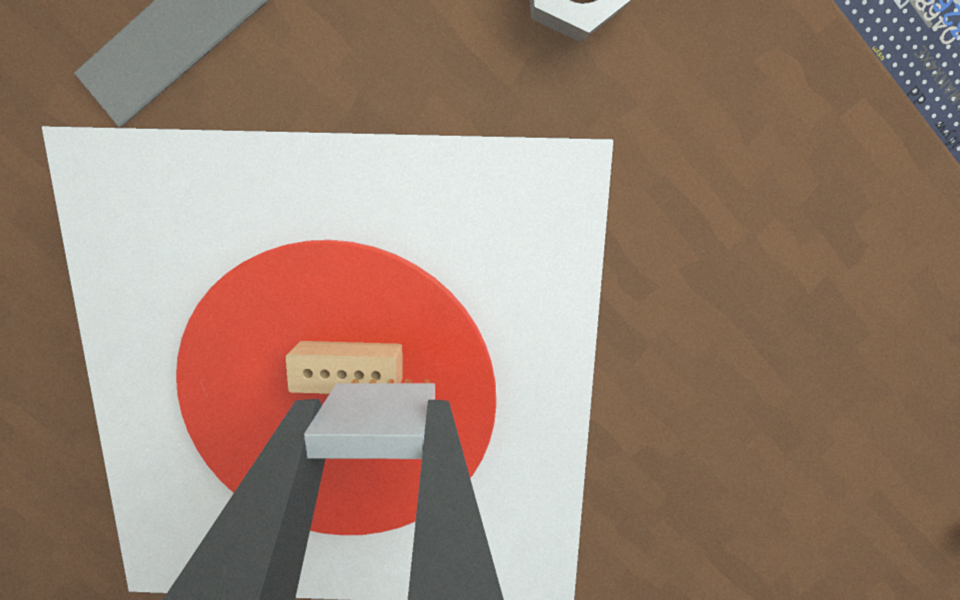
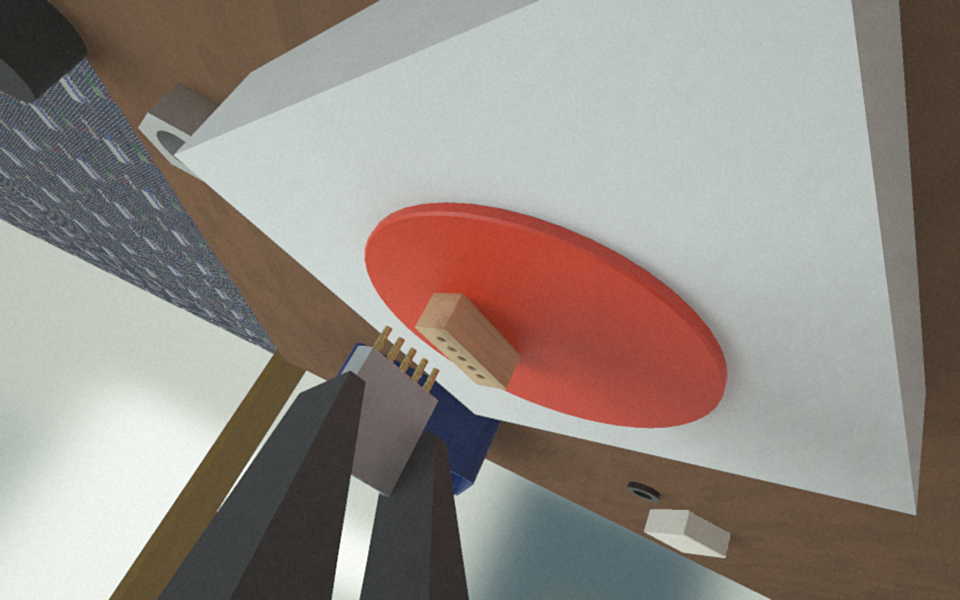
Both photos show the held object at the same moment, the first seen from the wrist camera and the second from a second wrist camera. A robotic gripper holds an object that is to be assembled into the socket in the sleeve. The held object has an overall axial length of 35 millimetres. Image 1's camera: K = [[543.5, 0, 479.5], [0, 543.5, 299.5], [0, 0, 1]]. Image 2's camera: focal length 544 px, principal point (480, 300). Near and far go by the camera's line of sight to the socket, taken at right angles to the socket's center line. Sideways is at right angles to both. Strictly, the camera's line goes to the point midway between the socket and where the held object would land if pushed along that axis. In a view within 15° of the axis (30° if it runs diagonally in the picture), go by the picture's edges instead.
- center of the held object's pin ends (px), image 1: (391, 381)
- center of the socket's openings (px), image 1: (341, 375)
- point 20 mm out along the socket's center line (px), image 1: (321, 406)
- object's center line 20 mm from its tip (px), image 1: (377, 415)
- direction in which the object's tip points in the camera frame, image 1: [0.01, -0.27, 0.96]
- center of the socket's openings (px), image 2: (462, 359)
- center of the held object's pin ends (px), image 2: (413, 349)
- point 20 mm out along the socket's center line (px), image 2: (430, 422)
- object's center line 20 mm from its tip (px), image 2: (376, 417)
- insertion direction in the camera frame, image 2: [0.41, -0.81, 0.42]
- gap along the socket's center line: 6.9 mm
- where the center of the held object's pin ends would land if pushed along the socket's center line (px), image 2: (425, 327)
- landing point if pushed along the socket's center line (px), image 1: (395, 372)
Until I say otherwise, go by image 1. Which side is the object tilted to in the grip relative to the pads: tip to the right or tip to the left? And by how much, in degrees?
0.0 deg
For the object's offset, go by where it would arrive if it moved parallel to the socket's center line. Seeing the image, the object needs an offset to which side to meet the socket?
The left
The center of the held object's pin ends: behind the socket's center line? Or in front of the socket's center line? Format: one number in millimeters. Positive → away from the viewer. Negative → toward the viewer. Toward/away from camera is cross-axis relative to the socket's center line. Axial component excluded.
-8.9
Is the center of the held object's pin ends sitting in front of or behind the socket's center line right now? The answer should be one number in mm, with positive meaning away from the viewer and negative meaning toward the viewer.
-8.9
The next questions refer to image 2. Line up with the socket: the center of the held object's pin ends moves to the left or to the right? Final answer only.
right
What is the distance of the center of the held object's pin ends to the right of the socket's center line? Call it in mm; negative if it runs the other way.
-13.1
